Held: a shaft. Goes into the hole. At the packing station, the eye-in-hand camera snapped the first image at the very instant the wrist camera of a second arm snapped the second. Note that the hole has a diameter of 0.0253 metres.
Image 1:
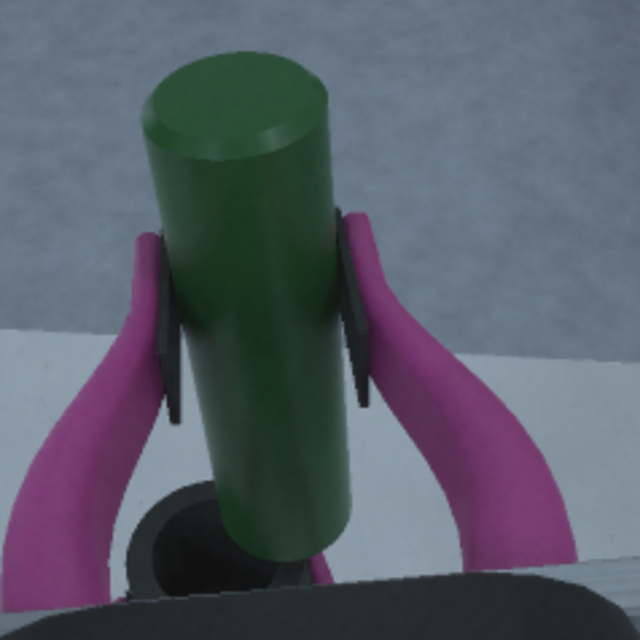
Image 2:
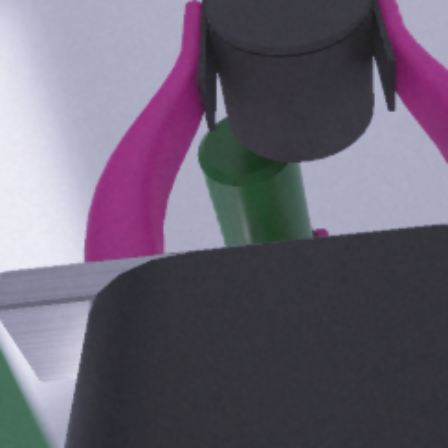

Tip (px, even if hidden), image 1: (286, 508)
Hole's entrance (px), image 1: (215, 553)
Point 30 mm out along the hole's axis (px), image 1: (200, 453)
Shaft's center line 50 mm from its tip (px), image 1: (261, 321)
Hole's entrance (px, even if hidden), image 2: (300, 106)
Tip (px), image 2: (245, 141)
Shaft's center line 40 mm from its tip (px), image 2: (268, 236)
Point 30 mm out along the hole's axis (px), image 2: (309, 185)
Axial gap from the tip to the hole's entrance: 9.0 mm
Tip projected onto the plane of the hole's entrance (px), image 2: (240, 115)
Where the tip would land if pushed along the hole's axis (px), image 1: (288, 536)
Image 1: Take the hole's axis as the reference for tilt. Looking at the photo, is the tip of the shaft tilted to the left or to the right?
To the right.
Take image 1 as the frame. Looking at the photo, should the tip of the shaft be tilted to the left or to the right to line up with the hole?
To the left.
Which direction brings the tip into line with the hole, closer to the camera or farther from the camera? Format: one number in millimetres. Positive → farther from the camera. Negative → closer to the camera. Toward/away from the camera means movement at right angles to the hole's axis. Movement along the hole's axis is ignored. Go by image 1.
-1.8
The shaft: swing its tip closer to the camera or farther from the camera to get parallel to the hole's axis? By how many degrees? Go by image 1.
Closer, 1 deg
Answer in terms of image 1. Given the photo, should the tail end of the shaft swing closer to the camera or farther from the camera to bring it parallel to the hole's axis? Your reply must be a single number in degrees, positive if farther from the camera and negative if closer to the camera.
1
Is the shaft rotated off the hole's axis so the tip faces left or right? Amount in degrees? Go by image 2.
Left, 2 deg
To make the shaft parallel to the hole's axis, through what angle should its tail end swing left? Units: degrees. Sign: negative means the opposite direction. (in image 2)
2
